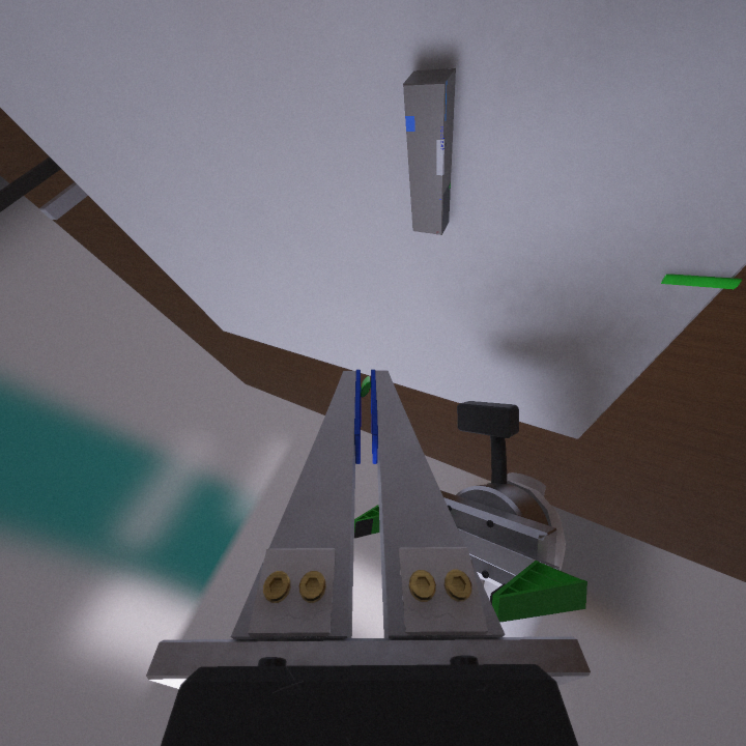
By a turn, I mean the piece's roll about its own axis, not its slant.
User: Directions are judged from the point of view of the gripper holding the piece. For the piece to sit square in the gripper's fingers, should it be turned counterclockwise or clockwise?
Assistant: counterclockwise
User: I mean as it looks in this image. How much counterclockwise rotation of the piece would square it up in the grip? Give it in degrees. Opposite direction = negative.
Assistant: +29.2
